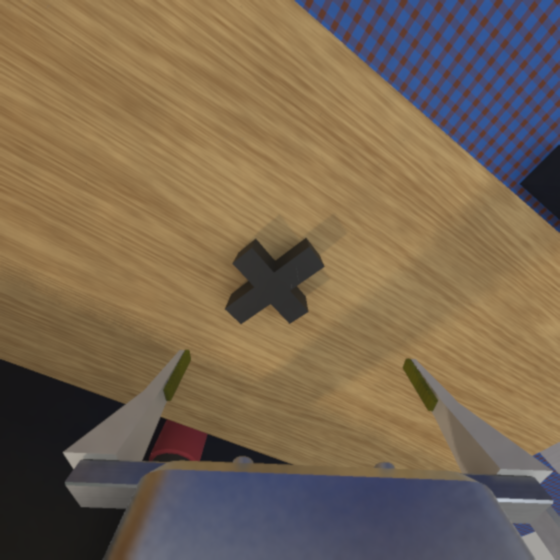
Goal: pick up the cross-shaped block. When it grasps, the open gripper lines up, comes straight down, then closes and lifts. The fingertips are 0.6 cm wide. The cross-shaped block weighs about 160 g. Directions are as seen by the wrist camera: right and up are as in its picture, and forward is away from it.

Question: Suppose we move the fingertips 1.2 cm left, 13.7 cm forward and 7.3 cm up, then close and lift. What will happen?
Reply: A finger catches its edge, and pushes it aside.

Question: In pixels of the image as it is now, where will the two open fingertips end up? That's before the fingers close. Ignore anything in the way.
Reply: [229, 245] and [323, 249]
